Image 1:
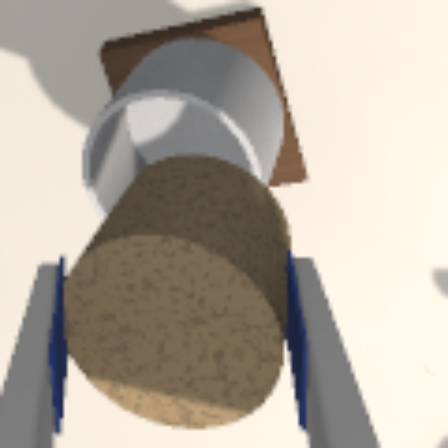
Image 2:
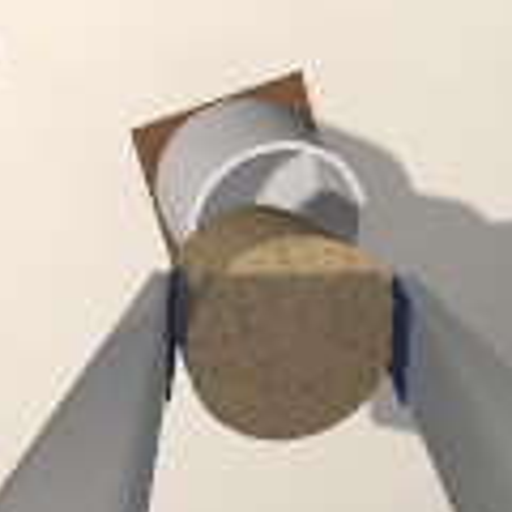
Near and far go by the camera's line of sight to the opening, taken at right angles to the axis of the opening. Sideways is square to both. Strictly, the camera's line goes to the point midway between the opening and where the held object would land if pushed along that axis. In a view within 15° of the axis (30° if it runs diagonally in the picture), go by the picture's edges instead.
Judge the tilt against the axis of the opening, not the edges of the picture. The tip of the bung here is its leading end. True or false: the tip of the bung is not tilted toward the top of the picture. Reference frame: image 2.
True

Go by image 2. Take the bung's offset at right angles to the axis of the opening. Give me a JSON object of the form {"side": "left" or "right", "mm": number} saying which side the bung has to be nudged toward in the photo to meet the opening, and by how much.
{"side": "right", "mm": 10.7}
